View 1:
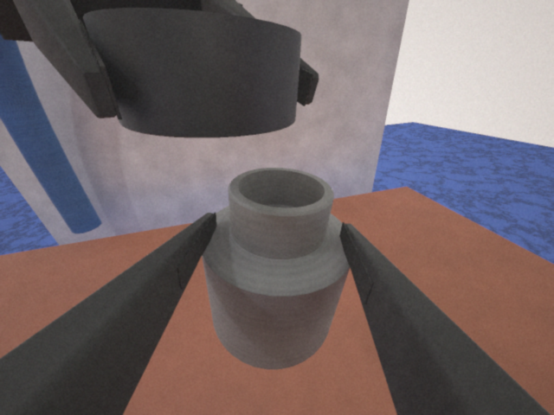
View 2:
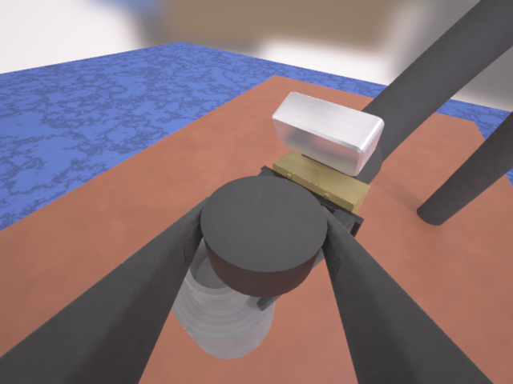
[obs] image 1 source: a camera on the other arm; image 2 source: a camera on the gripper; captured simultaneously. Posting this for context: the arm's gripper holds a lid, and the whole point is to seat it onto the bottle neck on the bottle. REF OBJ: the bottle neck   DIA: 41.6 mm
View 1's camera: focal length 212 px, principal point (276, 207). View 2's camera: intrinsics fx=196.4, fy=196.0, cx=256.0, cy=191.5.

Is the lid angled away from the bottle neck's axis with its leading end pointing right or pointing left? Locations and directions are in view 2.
Left
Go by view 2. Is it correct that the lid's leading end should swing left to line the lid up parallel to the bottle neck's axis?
No
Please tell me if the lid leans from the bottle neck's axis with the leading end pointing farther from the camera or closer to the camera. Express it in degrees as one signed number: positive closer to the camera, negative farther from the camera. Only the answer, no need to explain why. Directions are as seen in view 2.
0
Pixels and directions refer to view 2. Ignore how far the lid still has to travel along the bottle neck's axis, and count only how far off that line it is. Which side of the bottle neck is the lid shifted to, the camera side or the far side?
The camera side, 10.8 mm.
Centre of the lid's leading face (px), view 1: (215, 117)
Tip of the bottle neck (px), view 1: (281, 185)
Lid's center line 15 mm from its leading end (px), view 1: (207, 54)
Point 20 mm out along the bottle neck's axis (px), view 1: (285, 133)
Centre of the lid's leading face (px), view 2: (261, 241)
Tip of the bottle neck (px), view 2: (220, 257)
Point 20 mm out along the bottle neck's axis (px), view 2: (215, 235)
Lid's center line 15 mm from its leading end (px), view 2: (263, 219)
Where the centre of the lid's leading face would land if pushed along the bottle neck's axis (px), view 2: (261, 269)
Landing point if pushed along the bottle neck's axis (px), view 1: (221, 194)
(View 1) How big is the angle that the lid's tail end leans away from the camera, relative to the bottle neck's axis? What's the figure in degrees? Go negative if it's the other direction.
-1
